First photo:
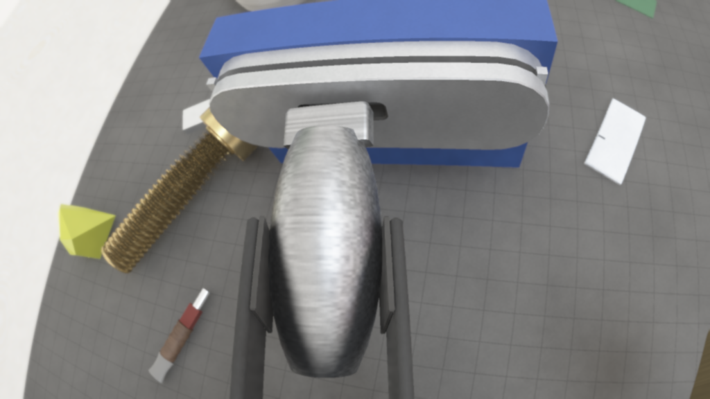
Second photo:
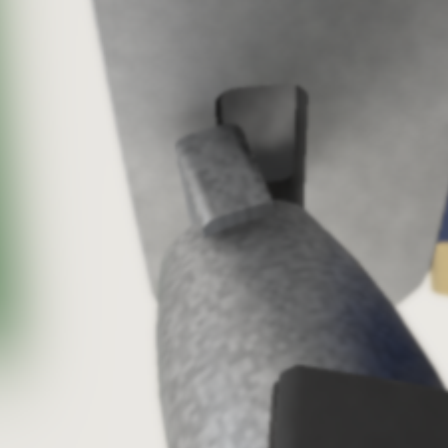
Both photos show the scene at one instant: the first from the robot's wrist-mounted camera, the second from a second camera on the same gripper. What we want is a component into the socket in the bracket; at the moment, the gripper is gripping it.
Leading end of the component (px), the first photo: (329, 109)
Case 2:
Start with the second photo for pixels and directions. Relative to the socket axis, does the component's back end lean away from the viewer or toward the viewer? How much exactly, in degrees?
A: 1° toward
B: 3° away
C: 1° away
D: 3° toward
D
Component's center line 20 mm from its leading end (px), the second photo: (274, 347)
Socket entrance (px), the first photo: (342, 112)
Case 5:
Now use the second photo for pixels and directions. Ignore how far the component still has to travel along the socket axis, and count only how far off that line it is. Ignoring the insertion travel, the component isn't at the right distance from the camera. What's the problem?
It's too far from the camera.
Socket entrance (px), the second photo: (262, 161)
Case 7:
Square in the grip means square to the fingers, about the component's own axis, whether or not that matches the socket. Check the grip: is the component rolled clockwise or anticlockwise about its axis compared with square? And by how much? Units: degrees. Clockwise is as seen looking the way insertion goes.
Anticlockwise, 16°
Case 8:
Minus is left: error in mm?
-5.4 mm
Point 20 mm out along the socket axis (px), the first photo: (332, 171)
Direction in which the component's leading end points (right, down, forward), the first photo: [0.01, -0.99, 0.16]
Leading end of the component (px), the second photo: (216, 195)
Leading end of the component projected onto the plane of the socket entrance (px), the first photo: (330, 102)
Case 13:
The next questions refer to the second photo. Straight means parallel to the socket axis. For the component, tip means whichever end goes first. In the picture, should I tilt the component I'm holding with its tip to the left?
No
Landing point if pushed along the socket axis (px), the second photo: (215, 176)
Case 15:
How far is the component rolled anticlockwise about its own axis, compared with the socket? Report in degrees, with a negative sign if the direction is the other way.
2
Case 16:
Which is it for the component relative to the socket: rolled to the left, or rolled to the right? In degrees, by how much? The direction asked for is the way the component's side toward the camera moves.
Left, 2°
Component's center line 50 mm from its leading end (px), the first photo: (324, 284)
